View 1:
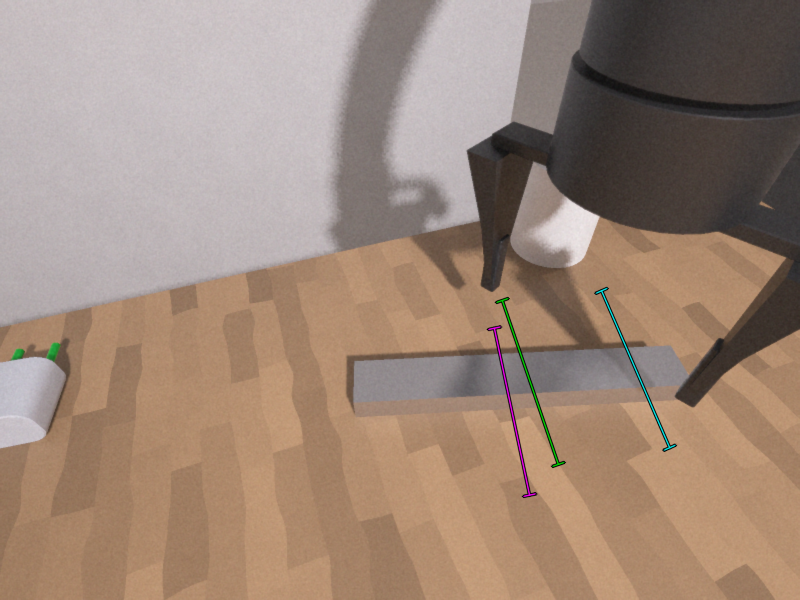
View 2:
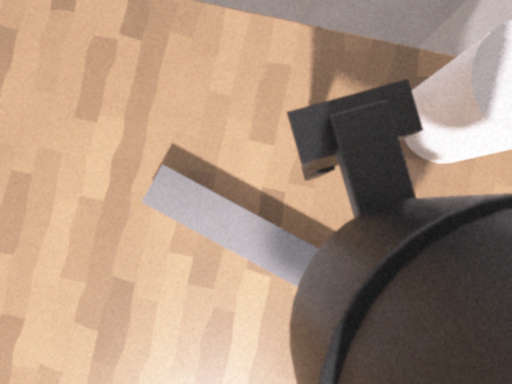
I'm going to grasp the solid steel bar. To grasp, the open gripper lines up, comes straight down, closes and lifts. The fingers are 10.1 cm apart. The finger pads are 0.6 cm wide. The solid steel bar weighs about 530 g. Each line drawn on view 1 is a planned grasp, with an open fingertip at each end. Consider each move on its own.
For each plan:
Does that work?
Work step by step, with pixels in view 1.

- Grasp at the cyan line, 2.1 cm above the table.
Open fingertips: (669, 447) and (601, 290)
Way in: clear.
Between the pads: nothing. They close 0.7 cm short of it.
Answer: No

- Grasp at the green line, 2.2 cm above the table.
Open fingertips: (502, 300) and (558, 464)
Way in: clear.
Between the pads: nothing. They close 0.7 cm short of it.
Answer: No
